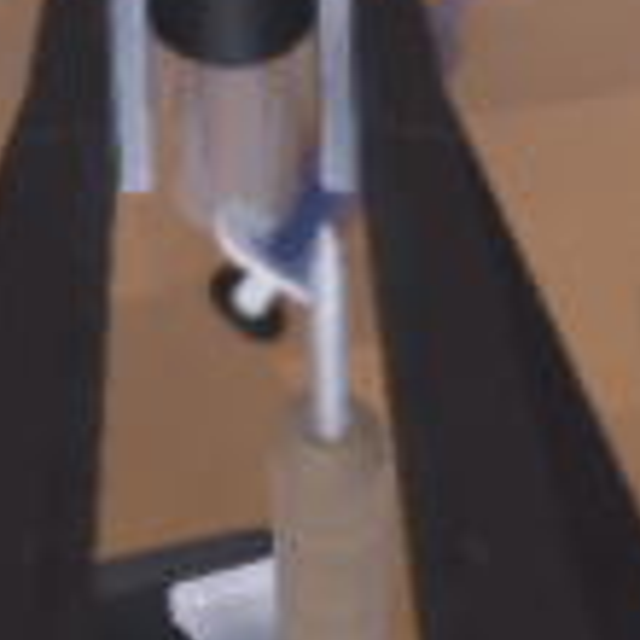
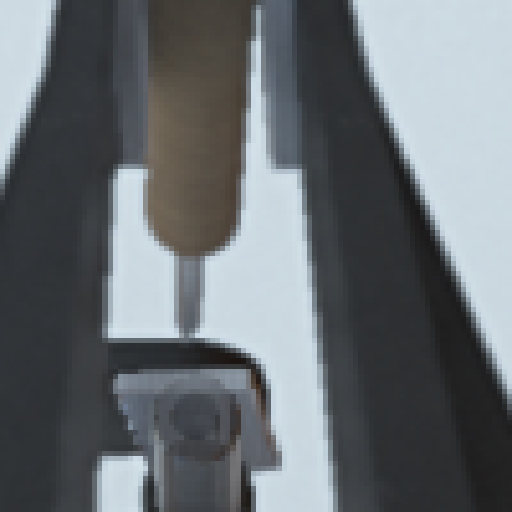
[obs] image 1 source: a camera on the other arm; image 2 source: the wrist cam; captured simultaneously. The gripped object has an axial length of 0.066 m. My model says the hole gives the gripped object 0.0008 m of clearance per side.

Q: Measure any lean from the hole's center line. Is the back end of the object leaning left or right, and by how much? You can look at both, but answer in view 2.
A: Right, 3°
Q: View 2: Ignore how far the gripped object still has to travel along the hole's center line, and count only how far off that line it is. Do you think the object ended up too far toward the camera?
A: No
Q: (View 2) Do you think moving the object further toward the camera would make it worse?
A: No
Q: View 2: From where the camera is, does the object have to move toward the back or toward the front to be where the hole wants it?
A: front
